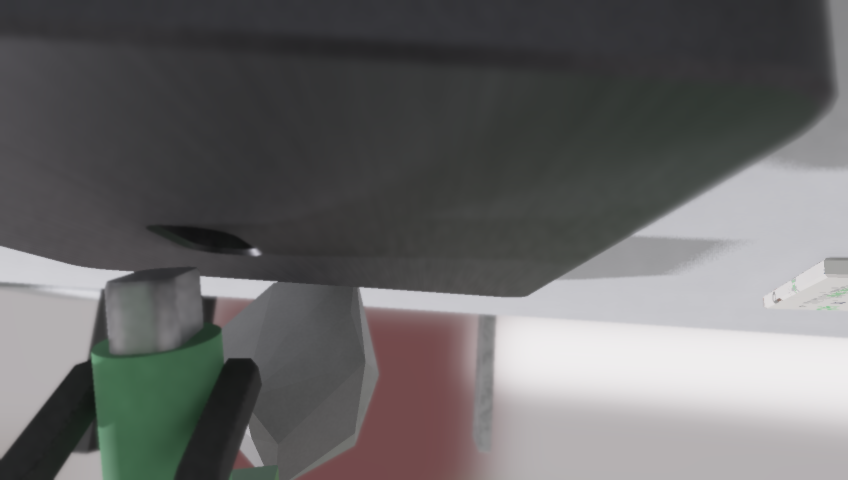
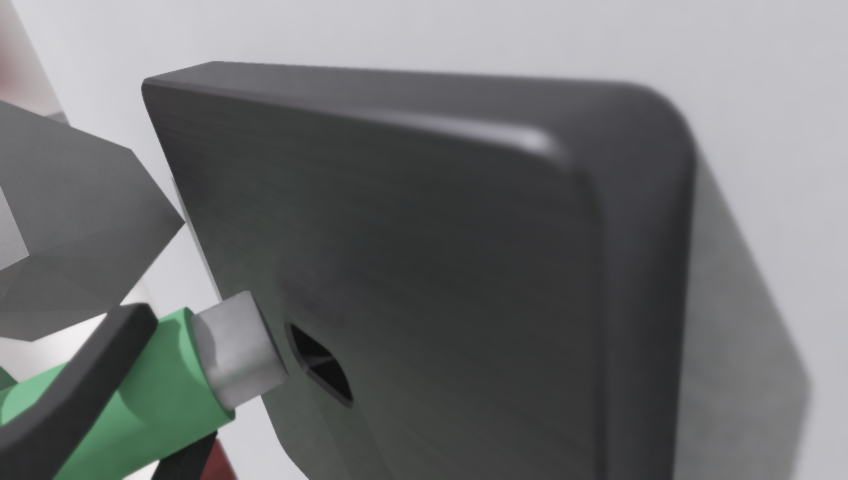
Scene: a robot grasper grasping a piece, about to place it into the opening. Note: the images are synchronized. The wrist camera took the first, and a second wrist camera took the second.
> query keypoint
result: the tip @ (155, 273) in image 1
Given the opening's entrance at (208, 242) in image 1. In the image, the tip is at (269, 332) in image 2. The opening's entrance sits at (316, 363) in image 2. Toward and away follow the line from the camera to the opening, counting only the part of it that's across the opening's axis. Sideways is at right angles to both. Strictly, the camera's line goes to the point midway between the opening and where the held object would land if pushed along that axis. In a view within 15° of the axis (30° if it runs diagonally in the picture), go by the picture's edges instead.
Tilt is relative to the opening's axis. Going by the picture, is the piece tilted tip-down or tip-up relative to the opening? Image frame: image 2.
tip-down

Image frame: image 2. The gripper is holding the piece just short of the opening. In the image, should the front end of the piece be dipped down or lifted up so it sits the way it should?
up

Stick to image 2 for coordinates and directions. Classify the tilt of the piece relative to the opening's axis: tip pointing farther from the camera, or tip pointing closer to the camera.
closer

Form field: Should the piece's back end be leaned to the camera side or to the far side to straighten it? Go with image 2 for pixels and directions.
The back end should be leaned 17° to the camera side.

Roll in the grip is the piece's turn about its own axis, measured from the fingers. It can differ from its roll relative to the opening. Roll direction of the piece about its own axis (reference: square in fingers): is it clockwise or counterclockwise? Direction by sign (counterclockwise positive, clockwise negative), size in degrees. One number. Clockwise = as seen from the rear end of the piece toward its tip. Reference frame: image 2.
-8

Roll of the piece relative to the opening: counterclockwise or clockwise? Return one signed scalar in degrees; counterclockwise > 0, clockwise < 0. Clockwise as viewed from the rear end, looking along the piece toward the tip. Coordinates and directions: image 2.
-8

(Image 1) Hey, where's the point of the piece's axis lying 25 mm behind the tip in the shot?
(169, 453)

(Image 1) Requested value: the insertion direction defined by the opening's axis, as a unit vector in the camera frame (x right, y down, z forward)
[0.07, -0.98, 0.21]

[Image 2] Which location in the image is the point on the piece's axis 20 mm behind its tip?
(128, 401)

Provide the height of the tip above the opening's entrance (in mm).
4.4 mm

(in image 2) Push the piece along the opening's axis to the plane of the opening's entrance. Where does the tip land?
(295, 317)

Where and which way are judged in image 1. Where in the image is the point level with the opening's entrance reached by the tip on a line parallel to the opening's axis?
(161, 242)
